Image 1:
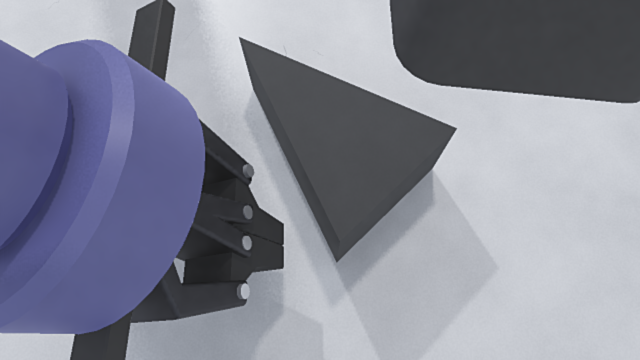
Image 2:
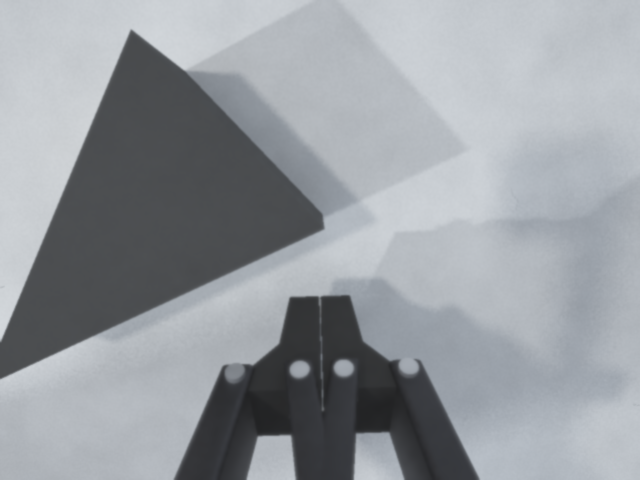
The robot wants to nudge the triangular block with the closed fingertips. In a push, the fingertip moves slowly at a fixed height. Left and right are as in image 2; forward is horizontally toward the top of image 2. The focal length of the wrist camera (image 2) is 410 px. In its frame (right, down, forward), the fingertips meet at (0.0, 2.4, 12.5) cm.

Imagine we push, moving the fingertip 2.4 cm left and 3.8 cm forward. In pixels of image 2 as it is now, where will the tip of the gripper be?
(237, 193)

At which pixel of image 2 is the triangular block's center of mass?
(170, 215)

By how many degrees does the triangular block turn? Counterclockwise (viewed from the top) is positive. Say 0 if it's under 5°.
28
